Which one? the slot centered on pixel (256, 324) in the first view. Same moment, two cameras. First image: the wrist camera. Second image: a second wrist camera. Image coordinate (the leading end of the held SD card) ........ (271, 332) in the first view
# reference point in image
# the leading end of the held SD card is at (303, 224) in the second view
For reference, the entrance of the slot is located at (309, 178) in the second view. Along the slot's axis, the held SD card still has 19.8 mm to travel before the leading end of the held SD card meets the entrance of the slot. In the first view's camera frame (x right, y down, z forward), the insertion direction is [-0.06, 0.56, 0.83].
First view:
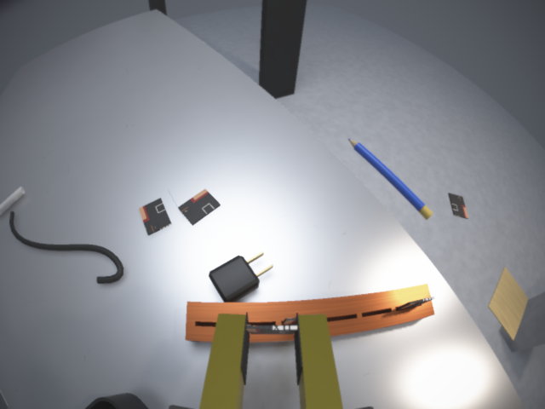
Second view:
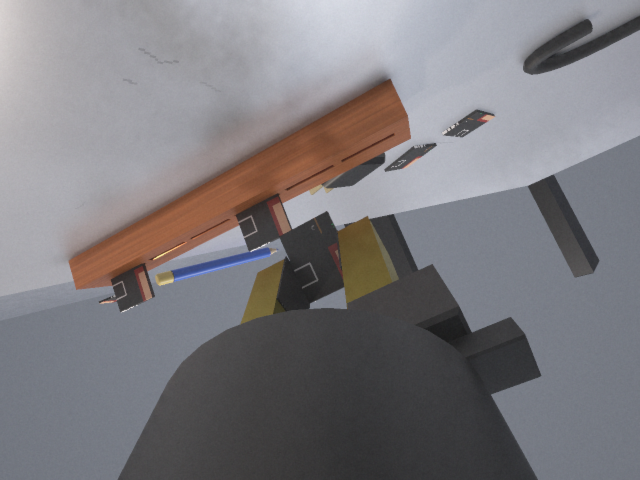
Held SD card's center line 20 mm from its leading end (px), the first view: (271, 330)
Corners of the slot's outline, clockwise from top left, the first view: (238, 322), (275, 321), (275, 325), (238, 326)
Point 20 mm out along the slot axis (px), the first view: (257, 320)
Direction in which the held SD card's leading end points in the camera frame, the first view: [0.00, 0.56, 0.83]
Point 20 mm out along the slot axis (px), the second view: (325, 218)
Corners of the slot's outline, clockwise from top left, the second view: (284, 189), (332, 165), (334, 166), (287, 190)
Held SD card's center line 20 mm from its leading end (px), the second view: (322, 265)
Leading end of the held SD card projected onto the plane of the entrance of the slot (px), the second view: (286, 183)
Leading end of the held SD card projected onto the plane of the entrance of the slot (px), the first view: (270, 335)
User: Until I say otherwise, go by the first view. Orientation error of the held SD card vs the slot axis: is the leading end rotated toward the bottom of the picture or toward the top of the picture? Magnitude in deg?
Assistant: 0 deg
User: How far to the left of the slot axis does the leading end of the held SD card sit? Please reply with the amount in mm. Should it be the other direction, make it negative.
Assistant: -8.7
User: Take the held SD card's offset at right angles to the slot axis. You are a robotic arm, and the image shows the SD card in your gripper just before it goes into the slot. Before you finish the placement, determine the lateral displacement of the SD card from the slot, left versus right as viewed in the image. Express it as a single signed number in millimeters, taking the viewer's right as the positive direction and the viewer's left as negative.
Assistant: +8.7 mm
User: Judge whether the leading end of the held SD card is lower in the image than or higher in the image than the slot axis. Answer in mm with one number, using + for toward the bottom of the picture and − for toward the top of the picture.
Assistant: 7.3
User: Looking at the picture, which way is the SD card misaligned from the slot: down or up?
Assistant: Down
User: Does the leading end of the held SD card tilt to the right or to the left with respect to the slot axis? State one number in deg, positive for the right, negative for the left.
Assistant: 4
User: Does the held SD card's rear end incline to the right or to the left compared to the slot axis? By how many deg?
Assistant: 4 deg left
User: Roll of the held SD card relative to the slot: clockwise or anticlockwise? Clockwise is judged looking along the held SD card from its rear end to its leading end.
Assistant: Clockwise
